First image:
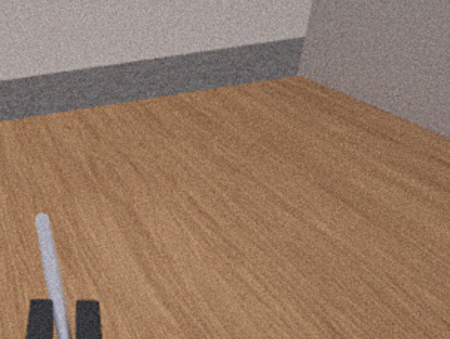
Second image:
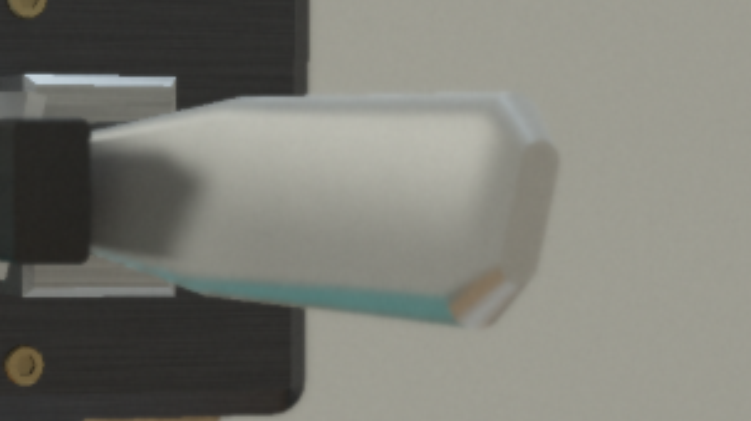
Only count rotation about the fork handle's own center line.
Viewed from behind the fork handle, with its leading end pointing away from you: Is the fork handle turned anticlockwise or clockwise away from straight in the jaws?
anticlockwise
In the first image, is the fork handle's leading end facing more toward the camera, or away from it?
away
